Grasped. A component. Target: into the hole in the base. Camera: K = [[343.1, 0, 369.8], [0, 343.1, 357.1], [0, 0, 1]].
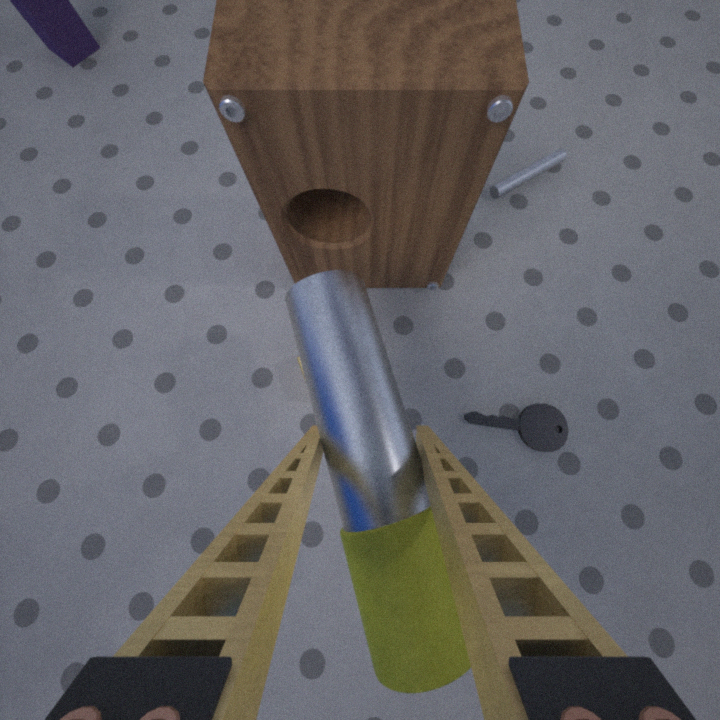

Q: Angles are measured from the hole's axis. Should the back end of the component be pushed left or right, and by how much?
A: Left, 16°
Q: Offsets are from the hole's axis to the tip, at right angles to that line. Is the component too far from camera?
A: No
